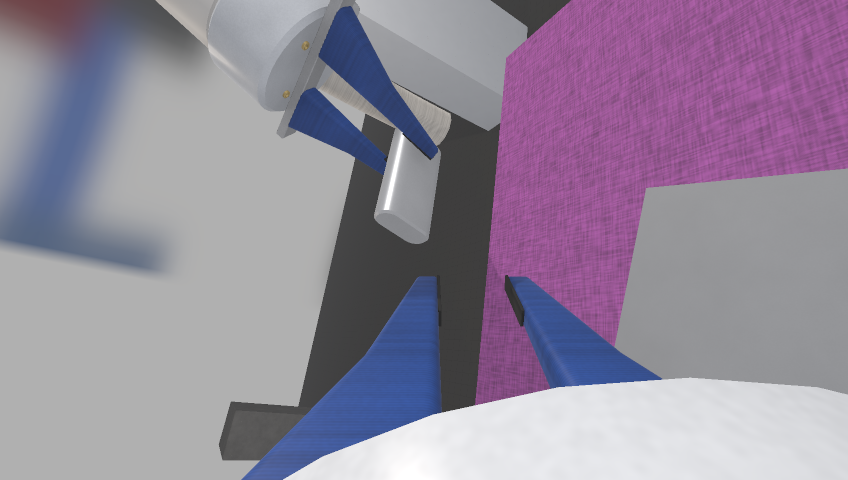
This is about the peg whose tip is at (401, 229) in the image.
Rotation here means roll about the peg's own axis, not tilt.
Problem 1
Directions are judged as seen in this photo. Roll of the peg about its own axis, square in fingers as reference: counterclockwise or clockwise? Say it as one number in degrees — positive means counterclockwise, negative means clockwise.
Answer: -16
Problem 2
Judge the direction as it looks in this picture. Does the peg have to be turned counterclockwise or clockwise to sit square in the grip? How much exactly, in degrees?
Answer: 16° counterclockwise
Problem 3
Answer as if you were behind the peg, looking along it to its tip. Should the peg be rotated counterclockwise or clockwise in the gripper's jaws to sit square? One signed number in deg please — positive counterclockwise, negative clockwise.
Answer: -16
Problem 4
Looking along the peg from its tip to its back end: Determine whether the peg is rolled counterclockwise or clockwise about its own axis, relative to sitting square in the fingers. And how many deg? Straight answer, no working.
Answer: 16° clockwise
